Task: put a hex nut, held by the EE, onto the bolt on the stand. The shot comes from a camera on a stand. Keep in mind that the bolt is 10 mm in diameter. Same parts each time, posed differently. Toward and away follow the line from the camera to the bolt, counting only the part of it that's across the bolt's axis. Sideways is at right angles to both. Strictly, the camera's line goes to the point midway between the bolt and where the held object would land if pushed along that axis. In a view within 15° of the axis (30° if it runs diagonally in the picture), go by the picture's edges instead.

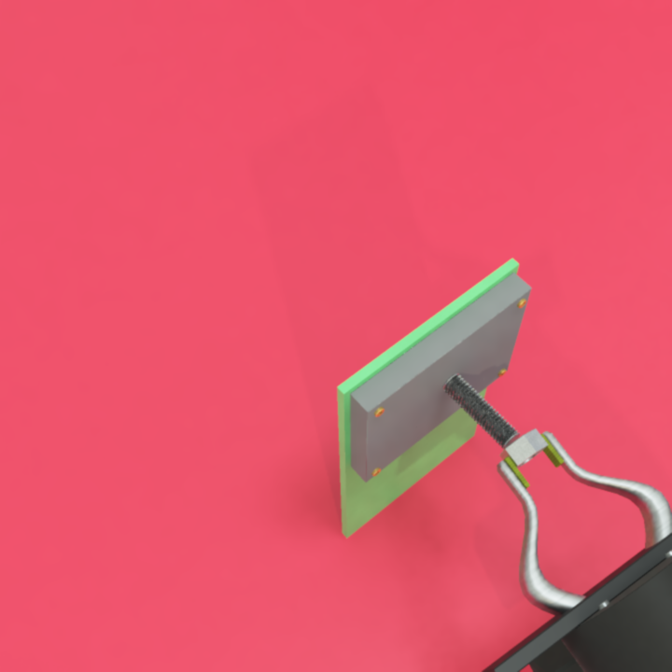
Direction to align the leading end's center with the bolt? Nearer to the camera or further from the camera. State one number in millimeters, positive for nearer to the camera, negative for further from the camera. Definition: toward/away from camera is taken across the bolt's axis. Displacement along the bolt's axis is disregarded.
-3.2
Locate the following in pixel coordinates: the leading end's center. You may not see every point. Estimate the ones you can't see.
(517, 441)
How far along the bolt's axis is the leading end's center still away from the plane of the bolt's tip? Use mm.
2.1 mm

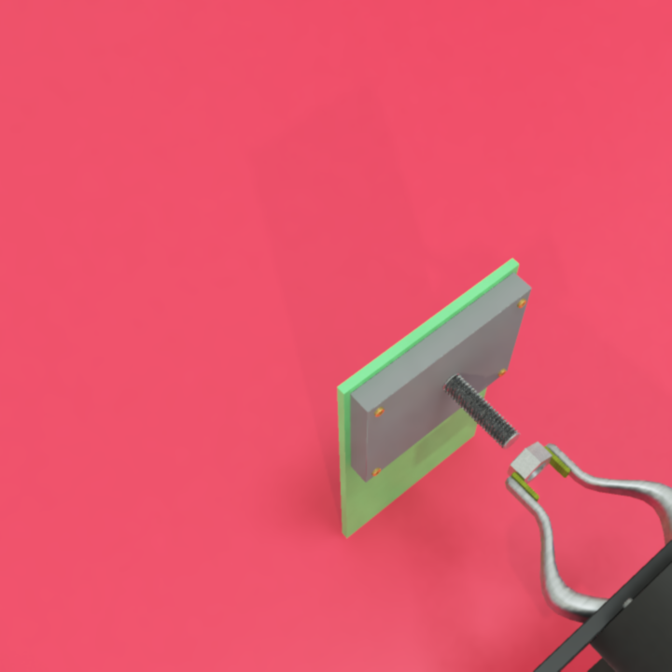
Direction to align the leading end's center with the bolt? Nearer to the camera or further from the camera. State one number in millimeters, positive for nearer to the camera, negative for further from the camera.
3.9
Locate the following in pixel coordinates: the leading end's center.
(521, 457)
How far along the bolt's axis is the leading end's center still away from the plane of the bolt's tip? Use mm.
6.5 mm

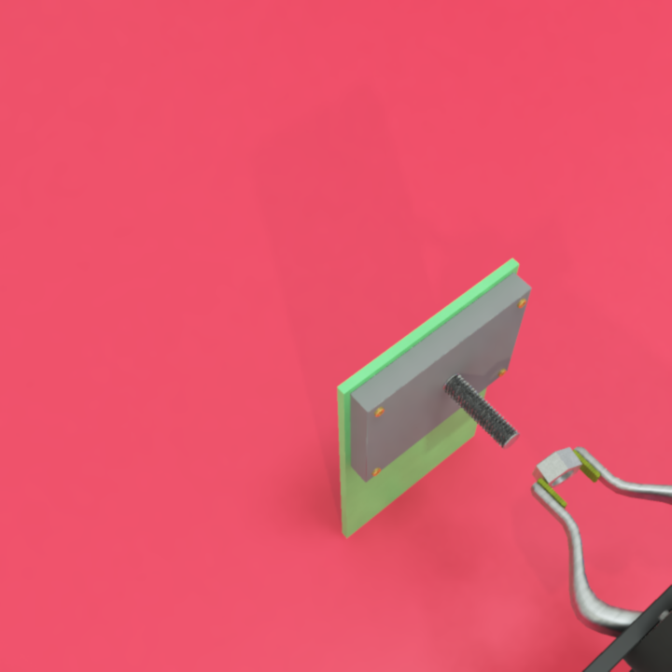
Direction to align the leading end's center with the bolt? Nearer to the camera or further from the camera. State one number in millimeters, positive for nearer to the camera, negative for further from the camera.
-8.8
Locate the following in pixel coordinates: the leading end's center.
(550, 460)
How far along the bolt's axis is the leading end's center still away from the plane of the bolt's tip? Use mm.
17.6 mm

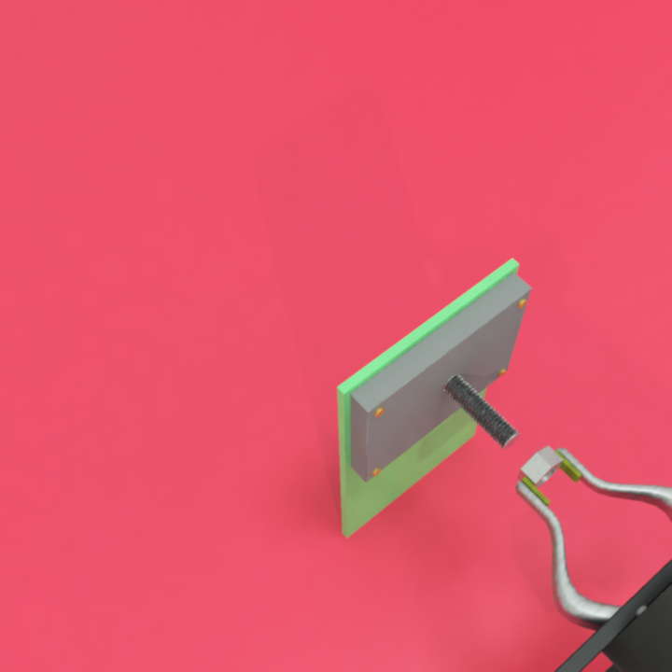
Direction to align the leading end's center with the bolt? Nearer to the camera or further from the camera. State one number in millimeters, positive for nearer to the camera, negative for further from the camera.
0.0
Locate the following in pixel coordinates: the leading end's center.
(532, 461)
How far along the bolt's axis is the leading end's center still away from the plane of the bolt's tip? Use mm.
11.4 mm

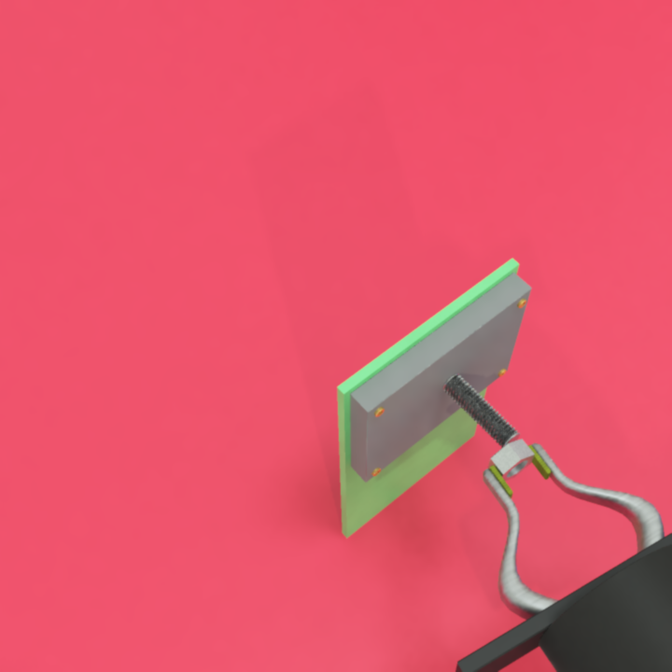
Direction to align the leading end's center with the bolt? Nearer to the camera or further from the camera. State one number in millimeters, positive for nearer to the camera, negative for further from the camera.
-2.4
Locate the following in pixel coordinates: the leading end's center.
(504, 452)
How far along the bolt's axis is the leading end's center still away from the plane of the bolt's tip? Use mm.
1.4 mm

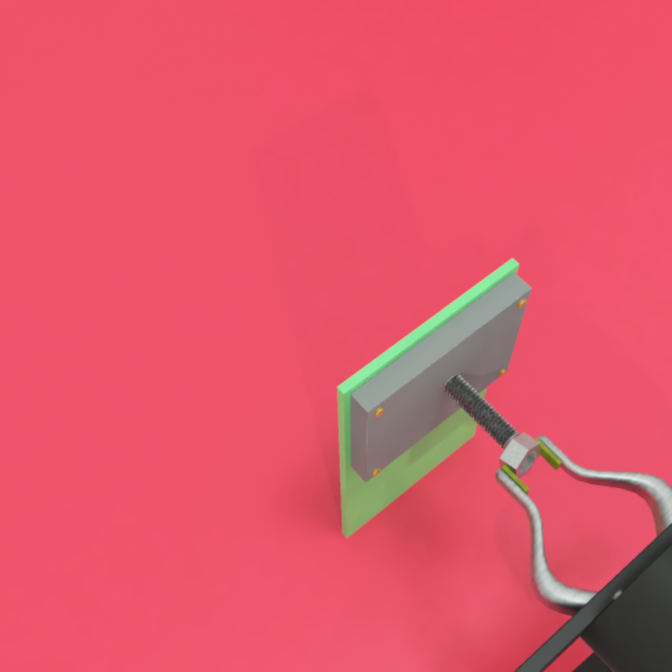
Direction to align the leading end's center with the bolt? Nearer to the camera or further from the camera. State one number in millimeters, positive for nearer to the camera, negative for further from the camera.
-0.3
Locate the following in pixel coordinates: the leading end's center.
(511, 450)
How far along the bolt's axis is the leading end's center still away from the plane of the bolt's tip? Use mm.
2.5 mm

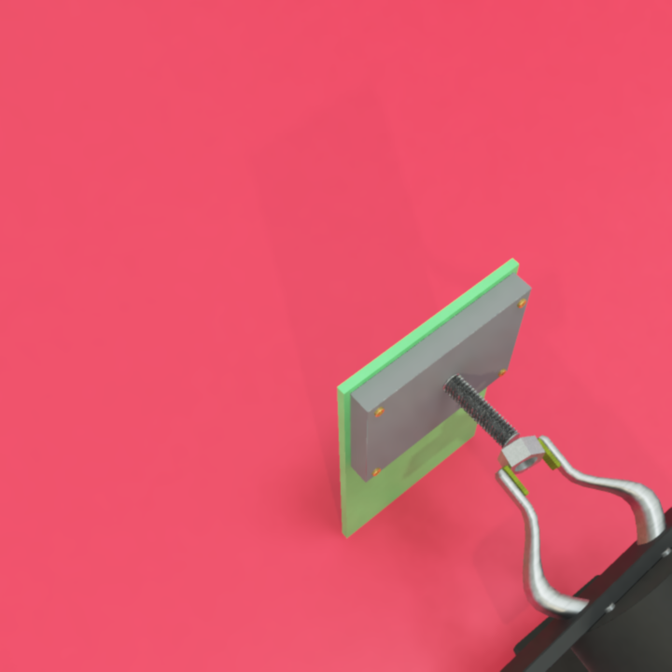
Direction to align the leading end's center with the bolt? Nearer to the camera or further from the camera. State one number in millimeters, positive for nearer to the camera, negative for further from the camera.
1.3
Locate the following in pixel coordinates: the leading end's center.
(515, 446)
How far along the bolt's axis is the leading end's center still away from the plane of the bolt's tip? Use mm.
2.2 mm

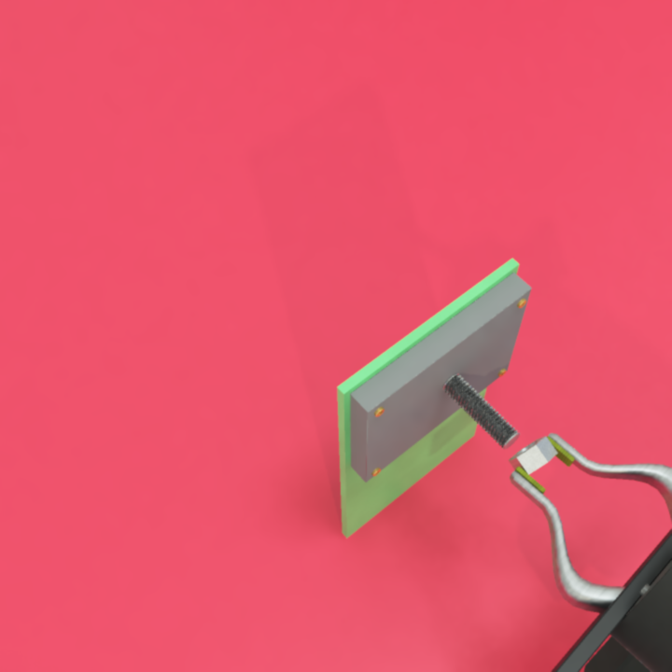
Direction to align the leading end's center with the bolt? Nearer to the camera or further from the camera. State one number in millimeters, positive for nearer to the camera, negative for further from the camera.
1.0
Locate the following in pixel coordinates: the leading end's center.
(526, 447)
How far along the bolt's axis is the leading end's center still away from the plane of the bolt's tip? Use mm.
5.8 mm
